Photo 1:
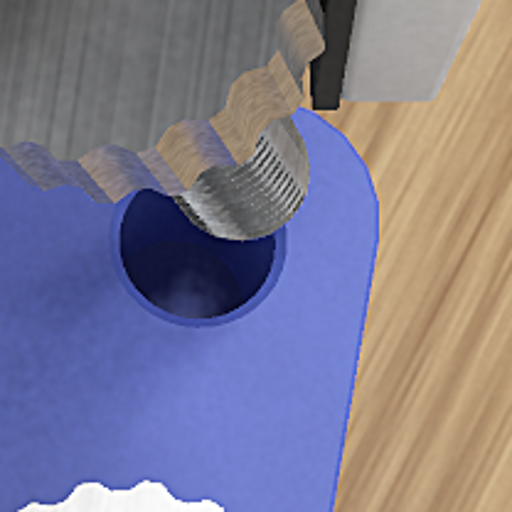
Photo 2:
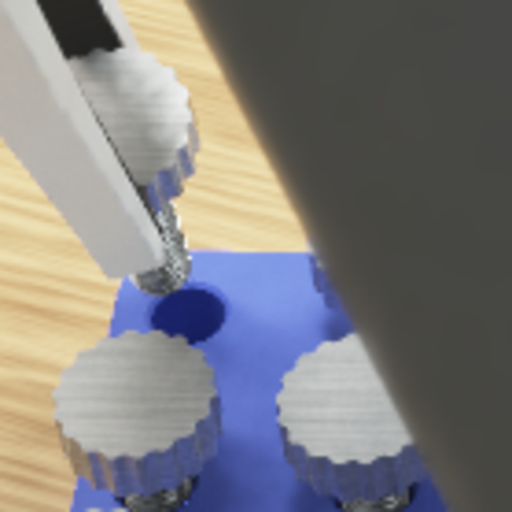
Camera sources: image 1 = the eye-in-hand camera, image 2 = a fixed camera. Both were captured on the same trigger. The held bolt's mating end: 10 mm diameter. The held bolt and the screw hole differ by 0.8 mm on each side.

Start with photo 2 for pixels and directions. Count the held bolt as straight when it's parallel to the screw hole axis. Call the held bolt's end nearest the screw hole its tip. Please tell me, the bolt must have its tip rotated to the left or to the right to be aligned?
To the left.
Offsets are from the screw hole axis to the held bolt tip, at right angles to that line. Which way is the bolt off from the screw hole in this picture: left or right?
left
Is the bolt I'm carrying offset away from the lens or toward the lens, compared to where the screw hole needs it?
It's offset away from the lens.
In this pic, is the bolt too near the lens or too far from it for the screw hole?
Too far
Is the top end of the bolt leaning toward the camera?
Yes
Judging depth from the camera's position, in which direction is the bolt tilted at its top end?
Toward the camera's position
